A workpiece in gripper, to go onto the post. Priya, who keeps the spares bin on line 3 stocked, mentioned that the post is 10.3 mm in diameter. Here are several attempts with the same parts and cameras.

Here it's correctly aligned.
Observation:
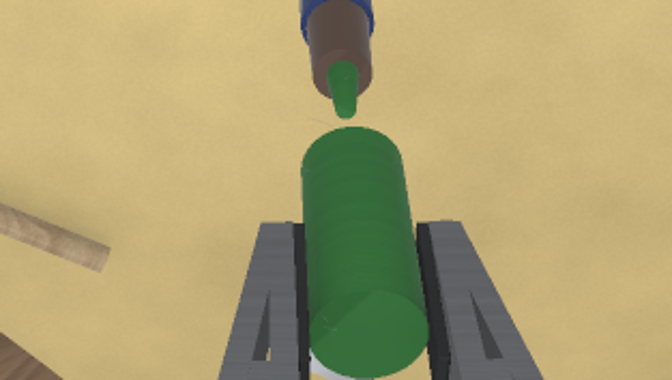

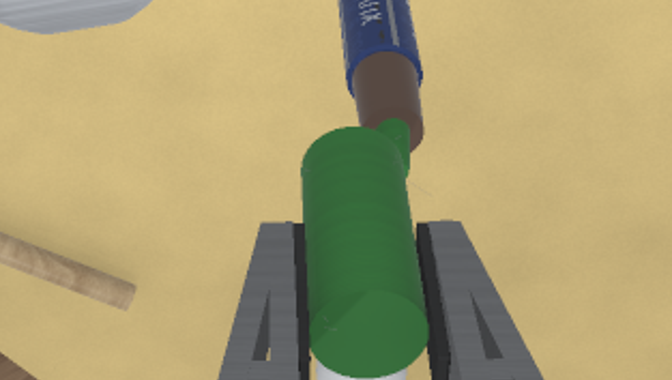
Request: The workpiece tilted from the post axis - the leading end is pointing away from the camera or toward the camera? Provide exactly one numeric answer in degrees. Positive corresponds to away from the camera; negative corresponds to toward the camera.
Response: 0
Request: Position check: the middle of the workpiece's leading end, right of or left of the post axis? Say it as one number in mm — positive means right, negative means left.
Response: -6.4
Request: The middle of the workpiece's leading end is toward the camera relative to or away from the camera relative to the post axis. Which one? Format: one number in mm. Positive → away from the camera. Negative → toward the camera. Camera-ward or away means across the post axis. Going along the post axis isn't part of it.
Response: -3.7
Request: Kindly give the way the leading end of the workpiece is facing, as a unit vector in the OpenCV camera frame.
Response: [0.00, -0.62, 0.78]

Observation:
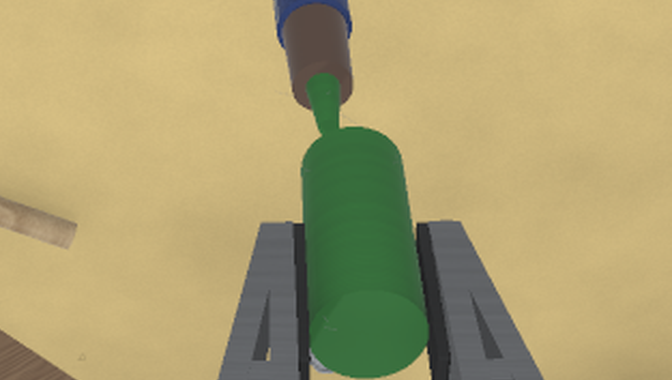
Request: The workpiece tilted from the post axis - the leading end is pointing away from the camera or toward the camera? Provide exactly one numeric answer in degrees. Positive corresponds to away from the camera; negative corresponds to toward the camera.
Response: 5
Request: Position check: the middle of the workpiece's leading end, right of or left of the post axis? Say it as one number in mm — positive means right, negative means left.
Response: 2.3
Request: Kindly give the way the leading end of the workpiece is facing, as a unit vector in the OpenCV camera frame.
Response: [0.00, -0.62, 0.78]

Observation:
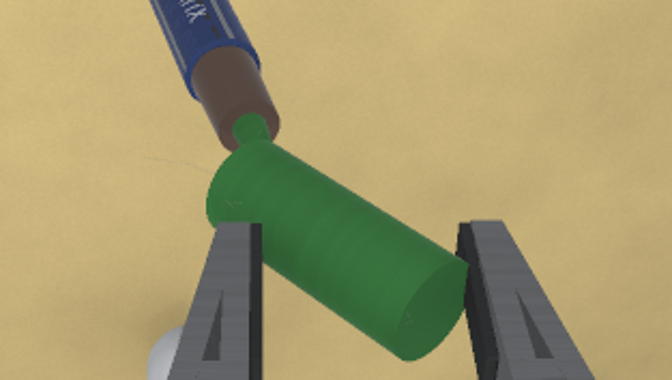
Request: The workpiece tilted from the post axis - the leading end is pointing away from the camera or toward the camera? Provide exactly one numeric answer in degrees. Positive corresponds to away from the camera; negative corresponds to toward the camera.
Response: -11
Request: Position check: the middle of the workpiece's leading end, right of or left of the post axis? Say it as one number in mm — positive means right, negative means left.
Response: -4.1
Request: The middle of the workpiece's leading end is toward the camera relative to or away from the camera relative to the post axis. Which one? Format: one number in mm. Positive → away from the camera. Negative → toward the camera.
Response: -1.5
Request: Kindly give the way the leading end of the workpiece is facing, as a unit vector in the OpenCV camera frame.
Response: [-0.68, -0.47, 0.56]

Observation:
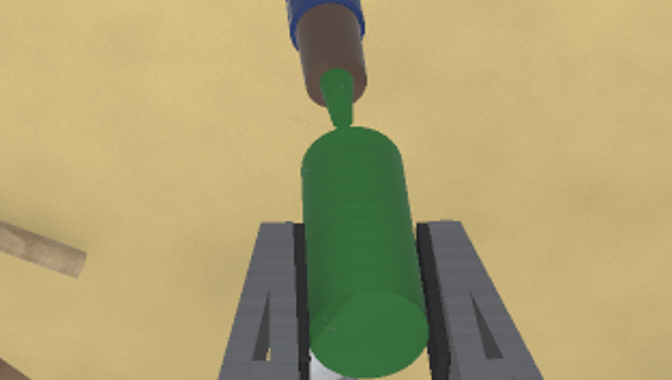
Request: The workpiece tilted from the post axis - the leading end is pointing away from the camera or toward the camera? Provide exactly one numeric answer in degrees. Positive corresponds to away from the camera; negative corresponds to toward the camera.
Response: 1
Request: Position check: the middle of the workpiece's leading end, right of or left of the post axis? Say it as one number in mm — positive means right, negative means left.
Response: 0.1
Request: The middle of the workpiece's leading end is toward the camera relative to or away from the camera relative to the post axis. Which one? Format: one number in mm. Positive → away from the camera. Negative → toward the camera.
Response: 1.9
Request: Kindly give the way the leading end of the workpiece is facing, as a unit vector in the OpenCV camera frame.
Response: [0.00, -0.62, 0.78]

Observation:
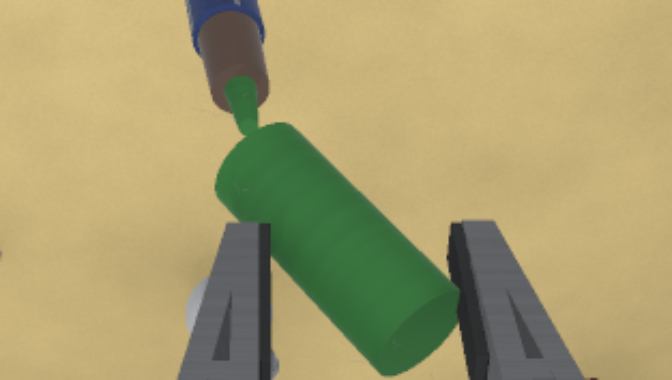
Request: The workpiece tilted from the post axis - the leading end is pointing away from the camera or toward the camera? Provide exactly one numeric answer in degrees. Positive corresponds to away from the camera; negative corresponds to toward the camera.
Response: -15
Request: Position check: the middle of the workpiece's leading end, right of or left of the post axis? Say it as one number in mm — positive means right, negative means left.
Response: 0.0
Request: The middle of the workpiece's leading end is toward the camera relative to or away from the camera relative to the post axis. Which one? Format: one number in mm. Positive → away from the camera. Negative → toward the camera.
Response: -6.9
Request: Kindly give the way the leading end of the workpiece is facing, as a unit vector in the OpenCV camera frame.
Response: [-0.59, -0.64, 0.49]
